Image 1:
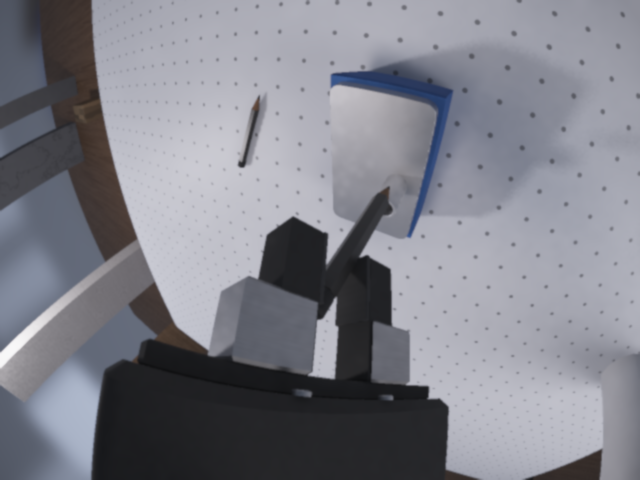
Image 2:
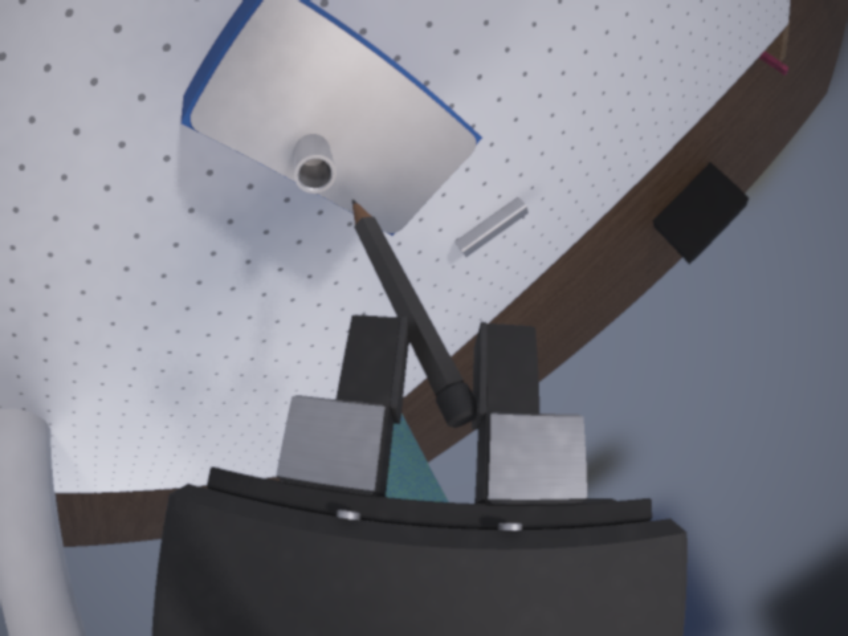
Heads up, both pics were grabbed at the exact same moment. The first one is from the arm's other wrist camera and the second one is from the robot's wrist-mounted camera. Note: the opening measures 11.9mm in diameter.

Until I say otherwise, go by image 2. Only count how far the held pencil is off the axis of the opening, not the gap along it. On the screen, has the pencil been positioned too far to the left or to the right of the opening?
It has been positioned too far to the right.
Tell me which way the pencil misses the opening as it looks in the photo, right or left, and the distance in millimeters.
Right, 11.2 millimeters
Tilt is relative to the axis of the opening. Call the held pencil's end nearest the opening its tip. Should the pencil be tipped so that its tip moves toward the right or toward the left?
Its tip should move toward the right.
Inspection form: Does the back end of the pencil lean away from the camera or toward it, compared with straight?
The back end leans 10° away from the camera.
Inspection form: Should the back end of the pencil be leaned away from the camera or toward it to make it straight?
The back end should be leaned 10° toward the camera.
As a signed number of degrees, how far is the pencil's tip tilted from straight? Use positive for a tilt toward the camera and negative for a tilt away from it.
+10°
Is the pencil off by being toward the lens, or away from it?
Away from the lens, 14.4 mm.
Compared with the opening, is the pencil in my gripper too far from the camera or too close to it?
It's too far from the camera.
